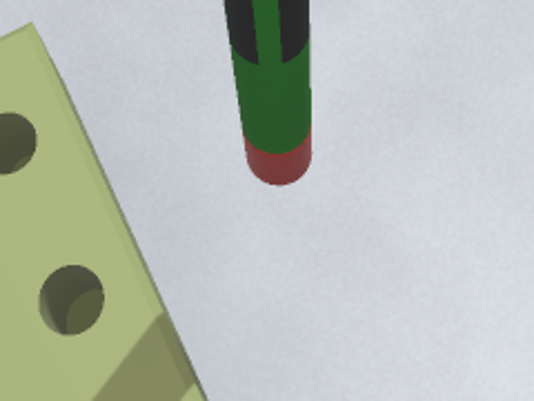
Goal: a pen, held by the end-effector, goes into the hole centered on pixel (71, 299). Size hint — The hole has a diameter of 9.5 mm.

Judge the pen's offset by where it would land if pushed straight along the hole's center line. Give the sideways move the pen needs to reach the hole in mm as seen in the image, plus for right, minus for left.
-30 mm
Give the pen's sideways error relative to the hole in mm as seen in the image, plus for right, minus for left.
+30 mm
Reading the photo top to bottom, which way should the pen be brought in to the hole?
Toward the bottom
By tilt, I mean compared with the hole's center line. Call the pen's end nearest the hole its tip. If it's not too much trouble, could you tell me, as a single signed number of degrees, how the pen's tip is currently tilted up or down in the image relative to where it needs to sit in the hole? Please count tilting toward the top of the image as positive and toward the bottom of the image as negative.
-7.0°
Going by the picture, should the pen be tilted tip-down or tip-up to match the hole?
tip-up
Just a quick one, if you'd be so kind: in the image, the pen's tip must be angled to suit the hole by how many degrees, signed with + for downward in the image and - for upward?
-7.0°
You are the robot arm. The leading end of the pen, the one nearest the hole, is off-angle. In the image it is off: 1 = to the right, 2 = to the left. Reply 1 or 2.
1
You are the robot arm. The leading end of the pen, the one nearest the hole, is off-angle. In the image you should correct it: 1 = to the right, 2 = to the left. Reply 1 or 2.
2
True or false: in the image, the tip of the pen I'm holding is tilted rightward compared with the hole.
True
